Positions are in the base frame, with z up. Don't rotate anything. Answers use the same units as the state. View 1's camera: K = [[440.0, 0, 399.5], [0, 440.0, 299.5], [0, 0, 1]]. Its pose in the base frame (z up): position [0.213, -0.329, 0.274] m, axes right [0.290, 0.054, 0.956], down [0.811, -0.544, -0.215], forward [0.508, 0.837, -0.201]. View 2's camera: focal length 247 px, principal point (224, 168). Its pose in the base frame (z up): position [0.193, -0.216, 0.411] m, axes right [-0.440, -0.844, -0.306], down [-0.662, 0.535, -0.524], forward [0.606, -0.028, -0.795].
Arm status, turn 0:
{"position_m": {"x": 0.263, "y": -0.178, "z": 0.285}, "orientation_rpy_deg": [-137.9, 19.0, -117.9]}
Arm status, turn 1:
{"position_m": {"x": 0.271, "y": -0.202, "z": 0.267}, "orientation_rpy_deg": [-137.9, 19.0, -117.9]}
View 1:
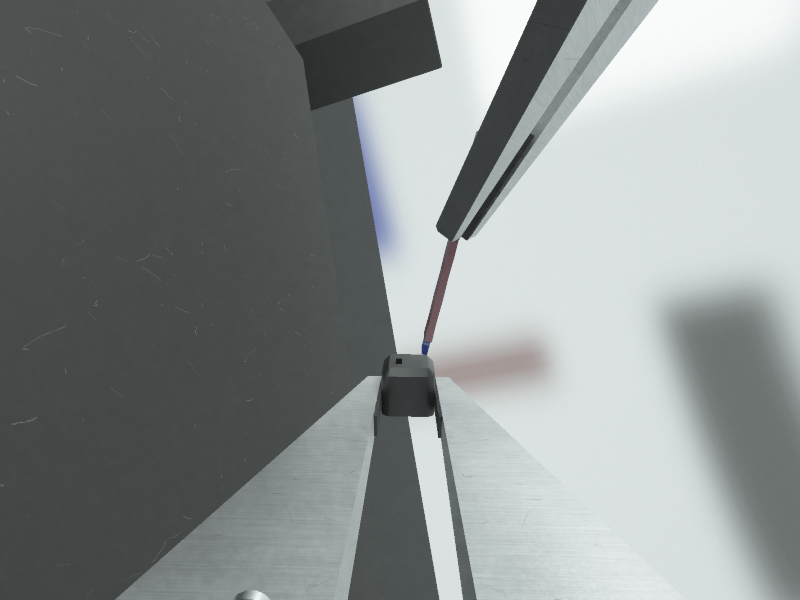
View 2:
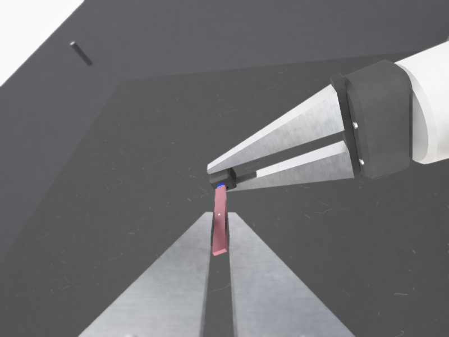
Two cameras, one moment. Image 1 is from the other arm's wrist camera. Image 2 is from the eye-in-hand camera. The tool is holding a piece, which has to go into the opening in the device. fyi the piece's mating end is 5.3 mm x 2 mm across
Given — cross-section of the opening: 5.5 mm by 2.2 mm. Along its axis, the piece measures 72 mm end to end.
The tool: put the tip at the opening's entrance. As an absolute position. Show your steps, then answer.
Now at {"x": 0.271, "y": -0.202, "z": 0.267}
Move by {"x": 0.001, "y": -0.002, "z": -0.009}
x: 0.271 + 0.001 = 0.272
y: -0.202 - 0.002 = -0.204
z: 0.267 - 0.009 = 0.258
Final answer: {"x": 0.272, "y": -0.204, "z": 0.258}

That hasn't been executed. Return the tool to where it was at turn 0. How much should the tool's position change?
{"x": -0.008, "y": 0.024, "z": 0.018}

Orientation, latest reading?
[-137.9, 19.0, -117.9]
